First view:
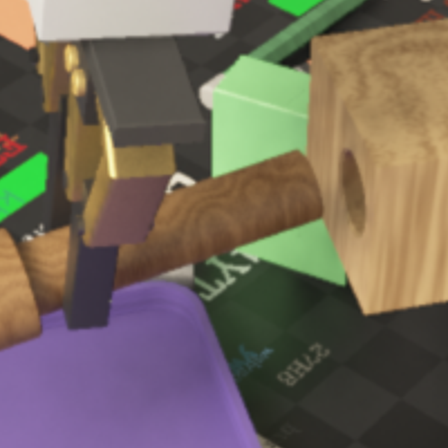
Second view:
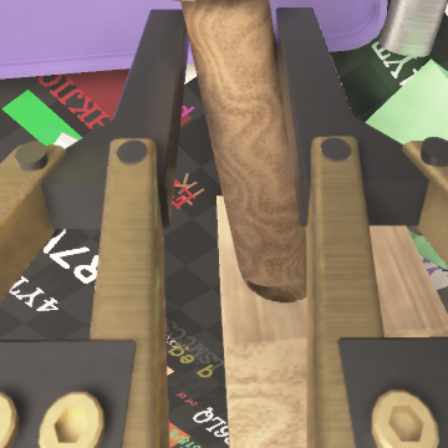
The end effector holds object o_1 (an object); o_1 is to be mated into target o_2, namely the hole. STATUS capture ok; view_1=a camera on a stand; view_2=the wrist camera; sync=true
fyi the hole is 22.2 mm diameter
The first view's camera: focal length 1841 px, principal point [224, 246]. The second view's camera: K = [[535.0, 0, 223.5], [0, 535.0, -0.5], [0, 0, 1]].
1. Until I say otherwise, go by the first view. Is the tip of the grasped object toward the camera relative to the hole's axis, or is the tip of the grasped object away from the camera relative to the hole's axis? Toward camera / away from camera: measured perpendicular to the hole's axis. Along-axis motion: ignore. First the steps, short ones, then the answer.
The first view: tip at [307, 184], hole at [351, 192]
The second view: tip at [273, 256], hole at [281, 264]
Let g be the gap along the axis, d the offset away from the first view's camera, and s the offset downward in the first view
s ≈ -3.9 mm
In the first view it looks 10.8 mm out along the axis: 0.96 g + 0.26 d = 10.8
In the second view it looks -2.1 mm across the axis (right is positive): 0.62 d - 0.78 s = -2.1
Solving: g = 13.5 mm, d = -8.3 mm
So: toward
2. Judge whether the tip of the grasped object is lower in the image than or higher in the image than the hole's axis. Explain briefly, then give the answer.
Tip at [307, 184], hole at [351, 192]
Gap along the axis ≈ 13.5 mm
Pushed straight in, it lands at [357, 176]
Its miss has a component of 15.0 px up in the image
Scale that way ≈ 3.86 px/mm
Offset = 15.0 / 3.86 = 3.9 mm
So: higher
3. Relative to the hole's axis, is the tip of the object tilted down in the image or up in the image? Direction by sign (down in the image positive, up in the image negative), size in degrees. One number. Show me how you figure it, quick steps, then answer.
Tip at [307, 184]
50 mm back along its center line: [125, 247]
If it were straight, that would be at [115, 214]
The difference has a component of 34.0 px down in the image
At about 4.0 px/mm, that's 34.0 / 4.0 = 8.5 mm
Its back end leans asin(8.5 / 50) = 10° that way, so its tip points up in the image
So: -10
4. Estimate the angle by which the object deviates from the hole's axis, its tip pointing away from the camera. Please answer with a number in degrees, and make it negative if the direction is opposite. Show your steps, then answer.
If it were straight, the object would be seen about 76° from end-on
It's seen about 74° from end-on
Its back end leans 76 - 74 = 2° toward the camera, so its tip points away from the camera
So: 2
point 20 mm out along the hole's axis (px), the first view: [278, 204]
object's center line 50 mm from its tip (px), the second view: [241, 88]
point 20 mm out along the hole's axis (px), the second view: [282, 212]
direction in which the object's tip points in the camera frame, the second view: [0.18, 0.93, 0.32]
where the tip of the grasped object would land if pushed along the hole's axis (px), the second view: [272, 291]
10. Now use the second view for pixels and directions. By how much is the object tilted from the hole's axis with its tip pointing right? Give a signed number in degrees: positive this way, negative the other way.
9
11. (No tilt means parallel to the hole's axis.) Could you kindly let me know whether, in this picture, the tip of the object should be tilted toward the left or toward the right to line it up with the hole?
The tip should be tilted toward the left.
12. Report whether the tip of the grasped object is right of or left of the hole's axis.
left
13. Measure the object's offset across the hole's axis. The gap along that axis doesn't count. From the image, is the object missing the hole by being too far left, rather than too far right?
Yes
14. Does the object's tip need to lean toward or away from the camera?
It needs to lean away from the camera.
